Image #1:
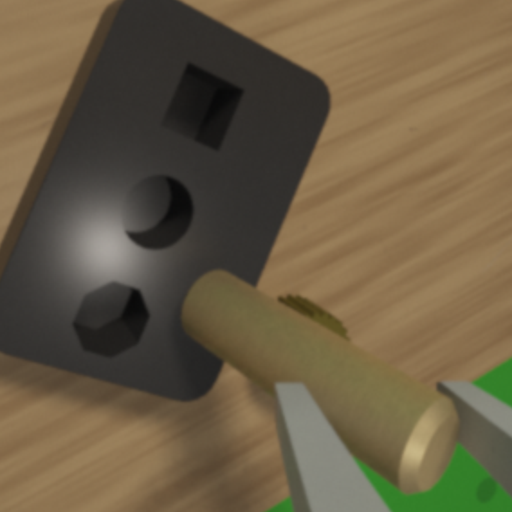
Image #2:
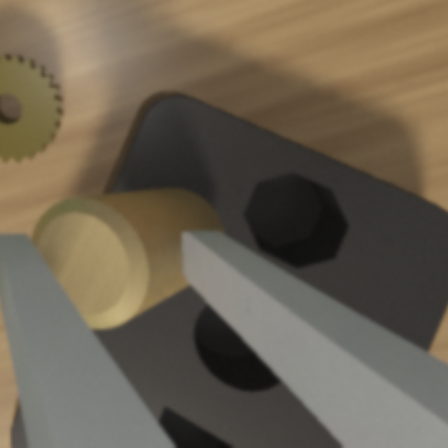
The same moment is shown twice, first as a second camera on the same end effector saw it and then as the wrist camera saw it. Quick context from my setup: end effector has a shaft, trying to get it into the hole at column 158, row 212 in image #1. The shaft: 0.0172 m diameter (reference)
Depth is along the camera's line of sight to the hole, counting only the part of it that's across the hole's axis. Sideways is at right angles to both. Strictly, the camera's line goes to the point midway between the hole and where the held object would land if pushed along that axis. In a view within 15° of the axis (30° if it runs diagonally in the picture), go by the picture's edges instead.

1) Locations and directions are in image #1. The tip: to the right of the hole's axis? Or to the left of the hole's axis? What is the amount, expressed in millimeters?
10.4 mm right
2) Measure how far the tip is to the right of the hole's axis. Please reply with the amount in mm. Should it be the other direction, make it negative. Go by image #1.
10.4
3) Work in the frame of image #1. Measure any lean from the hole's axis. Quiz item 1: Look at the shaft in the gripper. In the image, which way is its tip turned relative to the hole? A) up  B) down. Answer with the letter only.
A
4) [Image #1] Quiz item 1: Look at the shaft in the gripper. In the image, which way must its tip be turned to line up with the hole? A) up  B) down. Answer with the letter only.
B
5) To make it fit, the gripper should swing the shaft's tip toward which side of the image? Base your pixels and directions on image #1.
Right
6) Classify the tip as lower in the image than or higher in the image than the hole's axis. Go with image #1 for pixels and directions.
lower
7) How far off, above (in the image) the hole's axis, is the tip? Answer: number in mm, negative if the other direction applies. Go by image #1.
-21.6
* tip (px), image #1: (203, 300)
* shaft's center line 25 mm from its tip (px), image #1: (283, 352)
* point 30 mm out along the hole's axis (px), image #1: (209, 249)
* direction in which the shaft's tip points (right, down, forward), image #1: [-0.61, -0.22, 0.76]
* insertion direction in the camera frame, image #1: [-0.33, -0.10, 0.94]
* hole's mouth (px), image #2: (242, 343)
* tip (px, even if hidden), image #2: (181, 231)
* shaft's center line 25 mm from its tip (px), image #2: (147, 242)
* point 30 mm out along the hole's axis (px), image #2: (281, 419)
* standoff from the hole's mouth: 3.5 mm
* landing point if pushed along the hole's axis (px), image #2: (179, 227)
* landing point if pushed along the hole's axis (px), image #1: (198, 295)
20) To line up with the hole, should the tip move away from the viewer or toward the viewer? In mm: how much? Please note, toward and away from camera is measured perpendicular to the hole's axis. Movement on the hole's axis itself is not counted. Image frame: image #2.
23.9 mm away
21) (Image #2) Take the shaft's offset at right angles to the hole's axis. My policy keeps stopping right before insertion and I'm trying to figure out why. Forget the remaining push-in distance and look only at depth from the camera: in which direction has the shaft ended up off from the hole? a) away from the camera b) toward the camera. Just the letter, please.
b
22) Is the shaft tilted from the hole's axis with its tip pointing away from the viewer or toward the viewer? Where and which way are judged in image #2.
away
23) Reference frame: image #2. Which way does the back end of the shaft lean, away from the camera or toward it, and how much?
Toward the camera, 15.0 degrees.
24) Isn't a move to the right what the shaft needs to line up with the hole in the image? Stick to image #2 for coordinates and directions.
Yes
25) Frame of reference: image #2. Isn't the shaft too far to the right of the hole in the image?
No
